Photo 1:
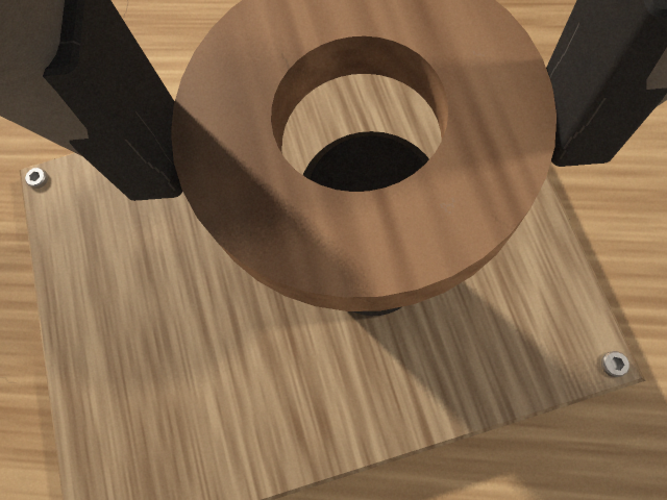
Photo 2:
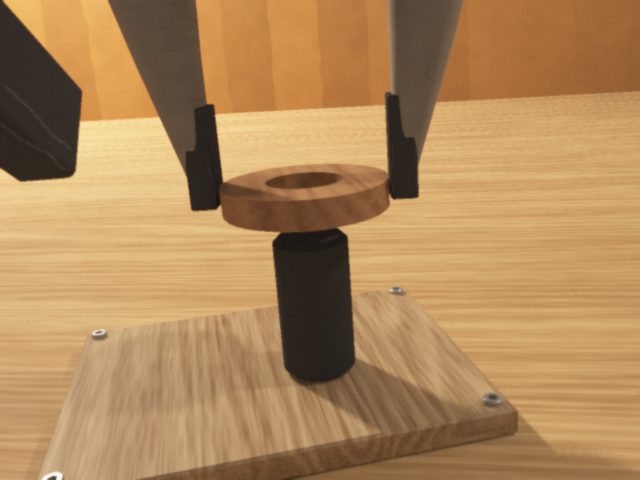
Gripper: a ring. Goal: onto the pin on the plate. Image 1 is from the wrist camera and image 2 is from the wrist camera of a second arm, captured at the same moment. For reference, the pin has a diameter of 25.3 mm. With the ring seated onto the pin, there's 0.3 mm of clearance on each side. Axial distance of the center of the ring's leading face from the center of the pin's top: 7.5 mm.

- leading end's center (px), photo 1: [360, 142]
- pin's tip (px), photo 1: [369, 191]
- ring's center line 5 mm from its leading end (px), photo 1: [359, 126]
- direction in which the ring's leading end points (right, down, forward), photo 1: [0.08, 0.30, 0.95]
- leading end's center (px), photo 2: [306, 208]
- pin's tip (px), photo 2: [309, 234]
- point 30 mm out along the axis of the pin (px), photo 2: [302, 143]
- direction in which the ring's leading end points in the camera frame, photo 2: [0.07, 0.96, 0.28]
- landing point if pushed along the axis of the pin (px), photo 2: [308, 229]
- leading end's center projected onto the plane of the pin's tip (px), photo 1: [362, 163]

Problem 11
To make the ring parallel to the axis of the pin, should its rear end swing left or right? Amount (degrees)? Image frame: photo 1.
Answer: 0°

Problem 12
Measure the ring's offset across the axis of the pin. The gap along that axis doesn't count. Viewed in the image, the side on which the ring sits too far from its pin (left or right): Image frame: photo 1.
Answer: Left

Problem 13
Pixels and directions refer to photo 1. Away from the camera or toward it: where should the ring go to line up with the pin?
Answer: Toward it

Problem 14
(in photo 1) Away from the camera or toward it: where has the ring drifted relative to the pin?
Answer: Away from it
